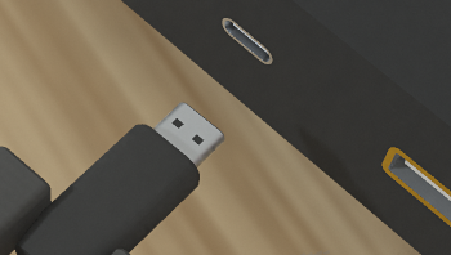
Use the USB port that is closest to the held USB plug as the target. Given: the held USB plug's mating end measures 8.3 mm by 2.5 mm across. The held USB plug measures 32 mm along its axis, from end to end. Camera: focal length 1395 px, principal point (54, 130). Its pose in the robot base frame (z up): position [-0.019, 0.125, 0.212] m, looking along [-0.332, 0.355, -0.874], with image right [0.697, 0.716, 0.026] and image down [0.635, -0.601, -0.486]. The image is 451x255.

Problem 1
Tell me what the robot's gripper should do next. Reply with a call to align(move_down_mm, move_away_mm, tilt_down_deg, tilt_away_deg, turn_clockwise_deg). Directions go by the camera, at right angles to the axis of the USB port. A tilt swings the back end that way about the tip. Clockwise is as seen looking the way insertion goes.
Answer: align(-4.4, 1.5, -2, -1, 2)
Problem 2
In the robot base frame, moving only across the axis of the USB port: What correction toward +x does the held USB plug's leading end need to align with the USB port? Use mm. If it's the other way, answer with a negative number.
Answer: -5
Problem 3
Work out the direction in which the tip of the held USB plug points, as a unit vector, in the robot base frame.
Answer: [-0.02, 1.00, 0.03]
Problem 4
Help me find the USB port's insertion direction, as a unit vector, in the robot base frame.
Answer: [0.00, 1.00, 0.00]
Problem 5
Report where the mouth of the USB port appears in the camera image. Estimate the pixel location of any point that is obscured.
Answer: (247, 40)
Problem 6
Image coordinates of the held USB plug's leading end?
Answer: (203, 120)
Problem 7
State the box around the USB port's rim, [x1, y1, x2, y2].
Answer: [224, 20, 269, 61]
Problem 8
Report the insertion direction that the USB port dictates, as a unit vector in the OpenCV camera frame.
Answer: [0.72, -0.60, 0.36]
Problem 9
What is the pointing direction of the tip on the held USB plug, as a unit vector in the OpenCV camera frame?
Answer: [0.70, -0.63, 0.34]
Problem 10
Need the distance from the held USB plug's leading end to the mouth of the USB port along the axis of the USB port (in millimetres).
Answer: 14 mm
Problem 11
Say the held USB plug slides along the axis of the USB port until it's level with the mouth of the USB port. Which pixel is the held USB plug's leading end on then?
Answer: (271, 60)
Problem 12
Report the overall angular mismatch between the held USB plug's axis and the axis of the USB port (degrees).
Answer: 2 degrees
